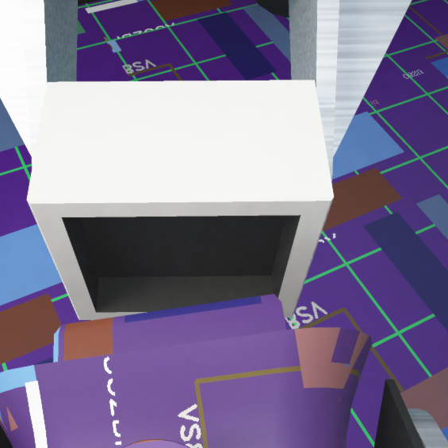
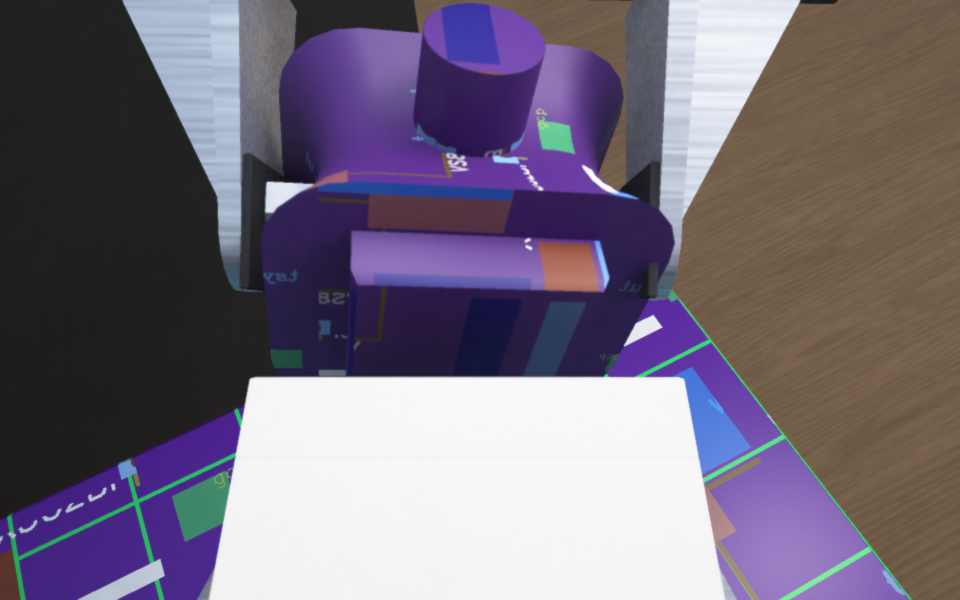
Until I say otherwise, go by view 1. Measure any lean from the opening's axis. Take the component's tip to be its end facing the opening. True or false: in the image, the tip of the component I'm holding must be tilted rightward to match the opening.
True
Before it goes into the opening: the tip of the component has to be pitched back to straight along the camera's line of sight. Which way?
Away from the lens
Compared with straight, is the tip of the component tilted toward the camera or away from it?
The tip is tilted 3.7° toward the camera.
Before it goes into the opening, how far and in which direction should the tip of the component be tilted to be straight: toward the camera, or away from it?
3.7° away from the camera
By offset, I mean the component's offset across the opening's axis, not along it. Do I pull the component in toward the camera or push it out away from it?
Push it out away from the camera, 2.2 mm.
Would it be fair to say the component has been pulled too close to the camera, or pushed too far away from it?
pulled
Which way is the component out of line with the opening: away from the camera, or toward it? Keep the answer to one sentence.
It is out of line toward the camera.
